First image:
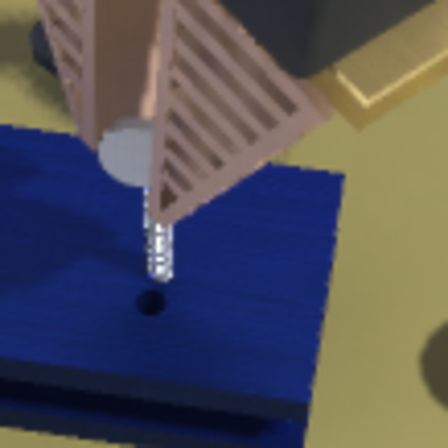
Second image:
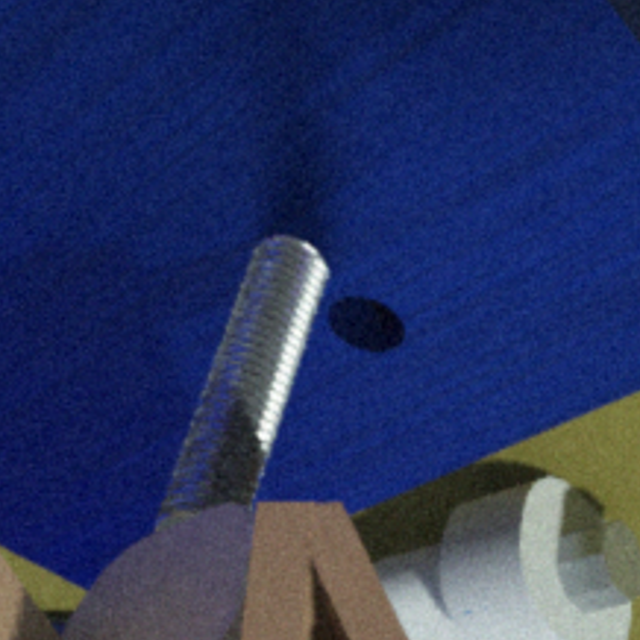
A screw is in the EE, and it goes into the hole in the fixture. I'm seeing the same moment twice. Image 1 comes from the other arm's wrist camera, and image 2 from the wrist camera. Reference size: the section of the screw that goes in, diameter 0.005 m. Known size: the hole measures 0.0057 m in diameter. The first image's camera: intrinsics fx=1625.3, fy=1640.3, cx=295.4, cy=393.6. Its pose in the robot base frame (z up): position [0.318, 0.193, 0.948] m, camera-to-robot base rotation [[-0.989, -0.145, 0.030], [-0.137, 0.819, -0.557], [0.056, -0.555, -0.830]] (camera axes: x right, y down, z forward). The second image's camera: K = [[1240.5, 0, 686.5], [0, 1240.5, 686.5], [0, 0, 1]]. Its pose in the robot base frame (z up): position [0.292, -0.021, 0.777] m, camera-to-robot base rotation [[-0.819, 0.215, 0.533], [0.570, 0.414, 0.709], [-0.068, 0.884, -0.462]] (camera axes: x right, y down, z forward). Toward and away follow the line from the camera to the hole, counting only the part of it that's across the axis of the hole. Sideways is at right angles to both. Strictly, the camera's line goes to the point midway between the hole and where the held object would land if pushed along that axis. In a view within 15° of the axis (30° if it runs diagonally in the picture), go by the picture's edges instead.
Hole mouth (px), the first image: (150, 302)
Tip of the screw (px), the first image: (160, 270)
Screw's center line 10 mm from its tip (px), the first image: (159, 234)
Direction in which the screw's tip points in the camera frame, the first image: [-0.05, 0.58, 0.81]
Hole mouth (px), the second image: (366, 325)
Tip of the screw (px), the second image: (292, 261)
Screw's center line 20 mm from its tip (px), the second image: (213, 489)
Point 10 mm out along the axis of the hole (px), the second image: (339, 431)
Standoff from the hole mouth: 0 mm
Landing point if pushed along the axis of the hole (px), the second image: (292, 259)
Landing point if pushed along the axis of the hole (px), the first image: (160, 271)
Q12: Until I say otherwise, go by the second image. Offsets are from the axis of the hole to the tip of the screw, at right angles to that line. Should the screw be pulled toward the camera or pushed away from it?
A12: pushed
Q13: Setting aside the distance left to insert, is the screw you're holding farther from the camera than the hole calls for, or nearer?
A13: Nearer
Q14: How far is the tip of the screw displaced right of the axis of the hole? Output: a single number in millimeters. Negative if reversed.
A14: -6
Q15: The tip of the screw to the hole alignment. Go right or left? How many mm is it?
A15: 6 mm right
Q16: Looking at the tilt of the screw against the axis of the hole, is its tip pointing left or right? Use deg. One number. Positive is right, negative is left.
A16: 1.8
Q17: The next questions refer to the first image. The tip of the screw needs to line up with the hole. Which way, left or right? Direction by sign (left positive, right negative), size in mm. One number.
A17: 2
